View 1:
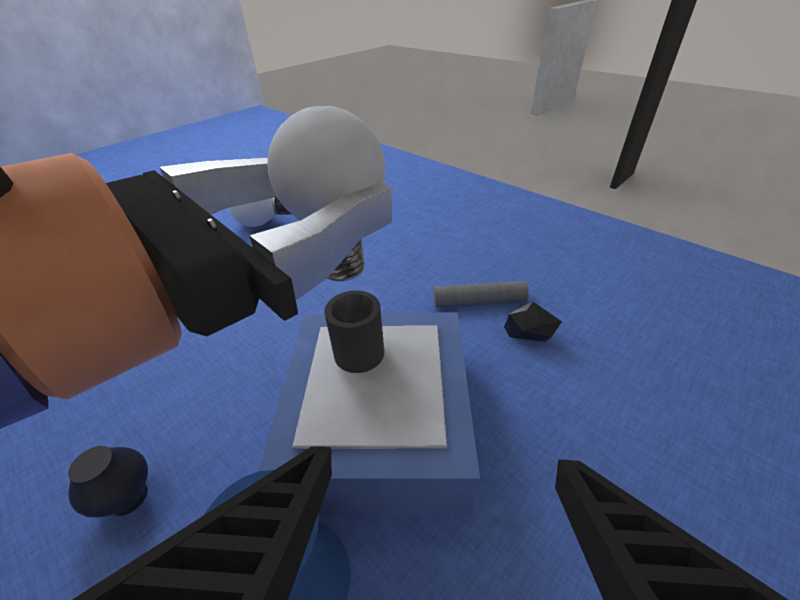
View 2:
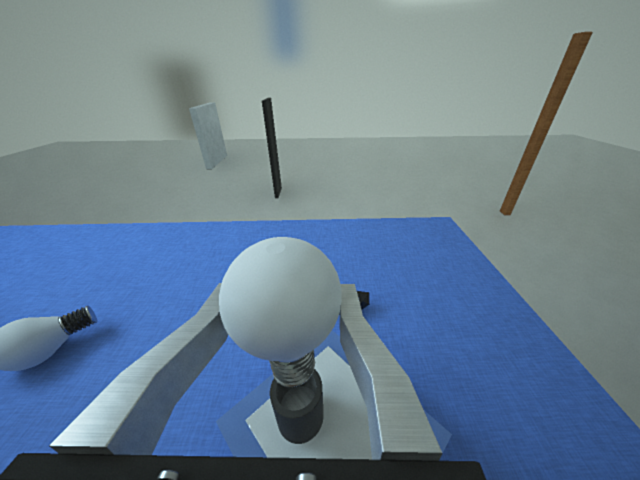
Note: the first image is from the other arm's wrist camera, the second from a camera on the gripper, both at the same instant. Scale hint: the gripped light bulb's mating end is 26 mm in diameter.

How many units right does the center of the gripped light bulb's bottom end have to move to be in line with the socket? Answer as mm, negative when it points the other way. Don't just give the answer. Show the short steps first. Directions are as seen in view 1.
Lower end at [342, 268], socket at [352, 307]
Gap along the axis ≈ 33.6 mm
Pushed straight in, it lands at [349, 311]
Its miss has a component of 3.2 px left
Scale that way ≈ 1.59 px/mm
Offset = 3.2 / 1.59 = 2.0 mm
=> 2.0
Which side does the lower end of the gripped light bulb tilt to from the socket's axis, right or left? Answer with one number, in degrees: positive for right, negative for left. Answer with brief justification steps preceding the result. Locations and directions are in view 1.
Lower end at [342, 268]
50 mm back along its center line: [330, 186]
If it were straight, that would be at [329, 186]
The difference has a component of 1.0 px right
At about 2.06 px/mm, that's 1.0 / 2.06 = 0.5 mm
Its back end leans asin(0.5 / 50) = 1° that way, so its lower end points left
=> -1
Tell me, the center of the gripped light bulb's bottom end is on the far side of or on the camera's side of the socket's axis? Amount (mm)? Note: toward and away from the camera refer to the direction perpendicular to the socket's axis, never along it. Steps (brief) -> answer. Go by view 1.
View 1: lower end at [342, 268], socket at [352, 307]
View 2: lower end at [293, 365], socket at [296, 387]
Let g be the gap along the axis, d the offset away from view 1's camera, and s the offset to the right in view 1
s ≈ -2.0 mm
In view 1 it looks 23.0 mm out along the axis: 0.75 g + 0.66 d = 23.0
In view 2 it looks 0.6 mm across the axis (right is positive): -0.66 d + 0.75 s = 0.6
Solving: g = 33.5 mm, d = -3.2 mm
=> camera's side, 3.2 mm
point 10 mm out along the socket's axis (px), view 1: [350, 296]
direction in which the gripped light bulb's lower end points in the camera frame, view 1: [0.03, 0.76, 0.65]
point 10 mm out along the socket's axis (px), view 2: [295, 380]
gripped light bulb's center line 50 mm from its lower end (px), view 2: [284, 308]
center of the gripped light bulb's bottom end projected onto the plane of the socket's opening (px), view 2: [298, 393]
